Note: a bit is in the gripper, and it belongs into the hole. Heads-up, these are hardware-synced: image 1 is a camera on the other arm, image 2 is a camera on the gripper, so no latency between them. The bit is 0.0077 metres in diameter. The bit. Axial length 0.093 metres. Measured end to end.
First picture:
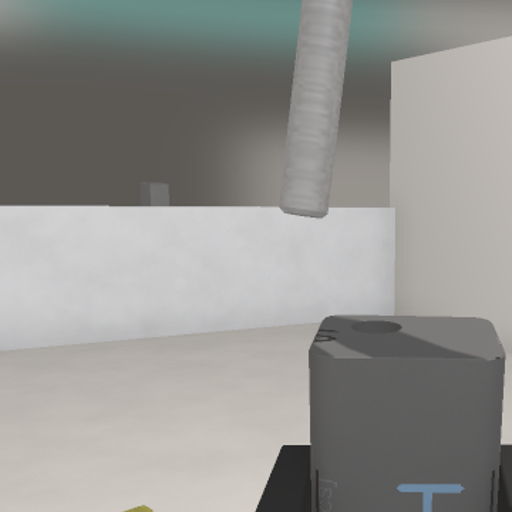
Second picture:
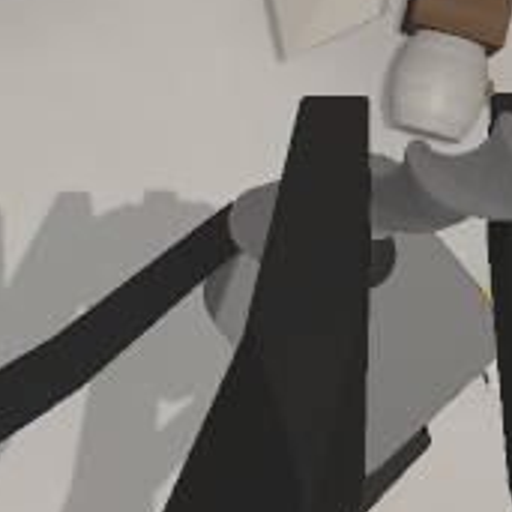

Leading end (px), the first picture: [303, 215]
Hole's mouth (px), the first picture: [376, 326]
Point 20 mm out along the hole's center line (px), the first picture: [377, 213]
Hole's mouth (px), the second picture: [360, 254]
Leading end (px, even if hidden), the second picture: [260, 221]
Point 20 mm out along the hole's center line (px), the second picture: [377, 253]
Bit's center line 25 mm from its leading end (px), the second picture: [322, 207]
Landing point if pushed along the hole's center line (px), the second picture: [254, 224]
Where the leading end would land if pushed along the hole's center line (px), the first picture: [305, 337]
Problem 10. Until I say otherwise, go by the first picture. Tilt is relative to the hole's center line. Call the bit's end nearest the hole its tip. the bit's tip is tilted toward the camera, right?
yes
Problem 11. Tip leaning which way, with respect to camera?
Toward the camera.
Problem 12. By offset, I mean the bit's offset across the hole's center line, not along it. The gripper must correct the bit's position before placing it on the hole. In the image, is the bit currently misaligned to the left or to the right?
To the left
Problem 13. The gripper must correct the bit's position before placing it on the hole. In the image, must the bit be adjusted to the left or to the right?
To the right
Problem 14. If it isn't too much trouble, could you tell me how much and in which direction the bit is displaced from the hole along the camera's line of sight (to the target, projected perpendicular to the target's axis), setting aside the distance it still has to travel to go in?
6.6 mm toward the camera
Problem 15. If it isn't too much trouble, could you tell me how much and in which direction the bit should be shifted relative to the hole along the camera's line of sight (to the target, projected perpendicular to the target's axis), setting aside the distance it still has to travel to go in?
6.6 mm away from the camera
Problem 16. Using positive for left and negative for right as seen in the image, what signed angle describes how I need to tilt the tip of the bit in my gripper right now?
-7°
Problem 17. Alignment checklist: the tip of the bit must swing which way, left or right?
right
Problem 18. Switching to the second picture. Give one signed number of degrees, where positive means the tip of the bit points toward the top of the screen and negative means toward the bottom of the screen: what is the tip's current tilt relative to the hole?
-2
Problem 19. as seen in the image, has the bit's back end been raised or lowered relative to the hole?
it's been raised.
